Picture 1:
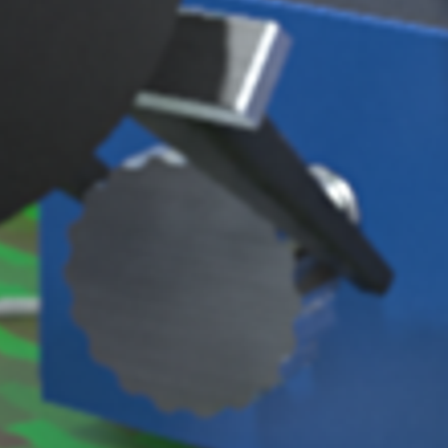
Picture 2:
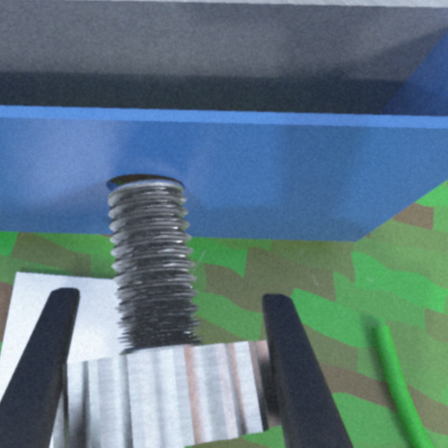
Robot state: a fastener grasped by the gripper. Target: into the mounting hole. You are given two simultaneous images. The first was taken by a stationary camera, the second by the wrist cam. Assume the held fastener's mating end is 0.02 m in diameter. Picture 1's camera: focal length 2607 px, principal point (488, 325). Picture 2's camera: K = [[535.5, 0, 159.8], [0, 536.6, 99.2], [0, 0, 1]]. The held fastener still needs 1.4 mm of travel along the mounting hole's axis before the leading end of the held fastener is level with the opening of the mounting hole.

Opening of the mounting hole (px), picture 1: (317, 216)
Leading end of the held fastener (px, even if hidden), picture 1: (314, 214)
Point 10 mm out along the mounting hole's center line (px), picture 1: (287, 228)
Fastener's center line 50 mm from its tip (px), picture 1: (187, 284)
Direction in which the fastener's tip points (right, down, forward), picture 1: [0.39, -0.28, 0.88]
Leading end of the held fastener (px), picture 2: (146, 191)
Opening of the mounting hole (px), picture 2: (145, 186)
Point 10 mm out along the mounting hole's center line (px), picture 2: (143, 225)
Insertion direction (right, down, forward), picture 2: [0.03, -0.89, 0.45]
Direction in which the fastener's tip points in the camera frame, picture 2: [-0.11, -0.88, 0.45]
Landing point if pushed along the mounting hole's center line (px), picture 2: (146, 185)
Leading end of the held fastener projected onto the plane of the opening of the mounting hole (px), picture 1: (318, 212)
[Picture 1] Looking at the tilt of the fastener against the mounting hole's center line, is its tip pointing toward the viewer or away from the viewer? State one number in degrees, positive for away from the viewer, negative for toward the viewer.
7
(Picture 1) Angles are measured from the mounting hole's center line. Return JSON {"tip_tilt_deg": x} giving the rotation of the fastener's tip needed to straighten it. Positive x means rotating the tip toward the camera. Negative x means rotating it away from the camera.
{"tip_tilt_deg": 7}
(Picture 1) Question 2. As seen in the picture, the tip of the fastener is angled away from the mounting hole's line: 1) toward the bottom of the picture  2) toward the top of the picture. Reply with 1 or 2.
2
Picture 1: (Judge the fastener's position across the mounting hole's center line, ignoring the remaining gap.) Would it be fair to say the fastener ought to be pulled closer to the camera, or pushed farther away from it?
pushed
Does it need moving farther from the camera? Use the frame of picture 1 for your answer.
Yes.
